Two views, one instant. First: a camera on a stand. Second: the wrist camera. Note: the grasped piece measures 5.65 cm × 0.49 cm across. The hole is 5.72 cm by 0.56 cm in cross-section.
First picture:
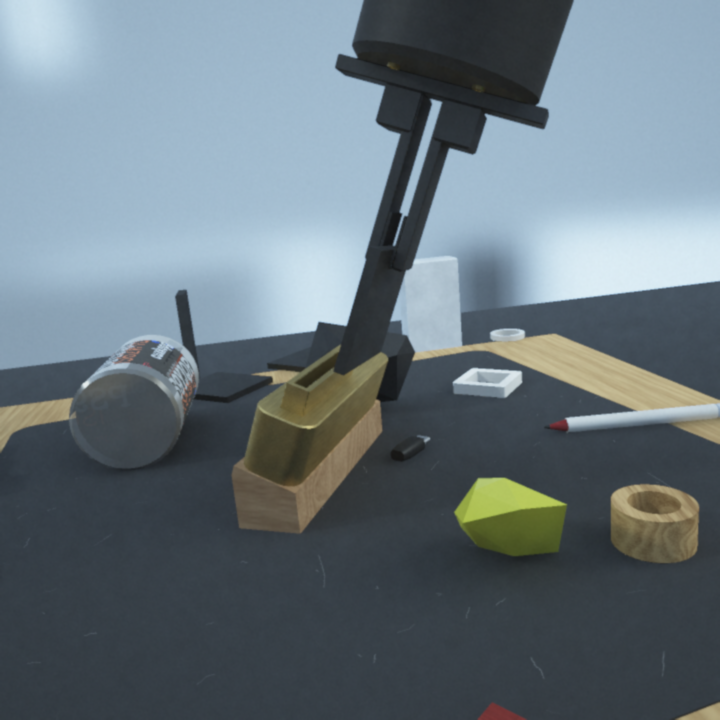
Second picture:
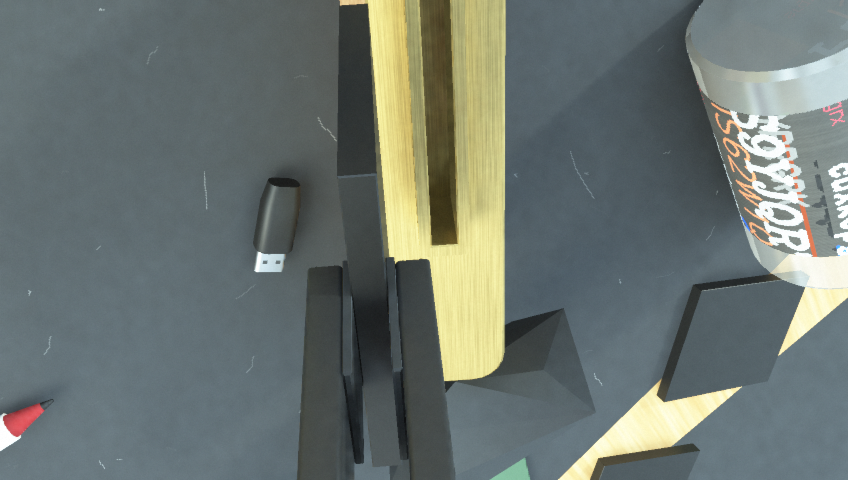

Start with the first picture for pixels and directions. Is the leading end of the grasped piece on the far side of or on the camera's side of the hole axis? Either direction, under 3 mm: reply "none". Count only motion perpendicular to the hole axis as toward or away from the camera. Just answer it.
Camera's side
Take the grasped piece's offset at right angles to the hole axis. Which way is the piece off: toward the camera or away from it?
Toward the camera, 4 mm.
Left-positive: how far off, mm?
-14 mm
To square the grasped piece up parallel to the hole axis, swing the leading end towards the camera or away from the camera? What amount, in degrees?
5° away
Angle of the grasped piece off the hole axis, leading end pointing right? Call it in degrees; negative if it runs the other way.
0
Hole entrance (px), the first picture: (325, 366)
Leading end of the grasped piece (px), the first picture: (359, 361)
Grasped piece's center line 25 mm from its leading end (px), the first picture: (375, 308)
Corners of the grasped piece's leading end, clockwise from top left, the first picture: (332, 371), (371, 349), (380, 352), (343, 375)
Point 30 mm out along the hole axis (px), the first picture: (342, 305)
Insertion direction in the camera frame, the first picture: [-0.27, 0.90, 0.35]
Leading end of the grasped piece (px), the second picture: (367, 146)
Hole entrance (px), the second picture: (439, 124)
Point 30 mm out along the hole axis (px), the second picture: (451, 199)
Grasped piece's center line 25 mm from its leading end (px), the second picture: (370, 226)
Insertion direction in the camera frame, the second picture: [-0.05, -0.54, 0.84]
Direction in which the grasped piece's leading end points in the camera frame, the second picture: [-0.07, -0.61, 0.79]
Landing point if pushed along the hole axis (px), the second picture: (367, 127)
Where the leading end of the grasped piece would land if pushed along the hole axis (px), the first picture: (354, 378)
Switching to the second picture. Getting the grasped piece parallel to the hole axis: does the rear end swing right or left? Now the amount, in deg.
1° left
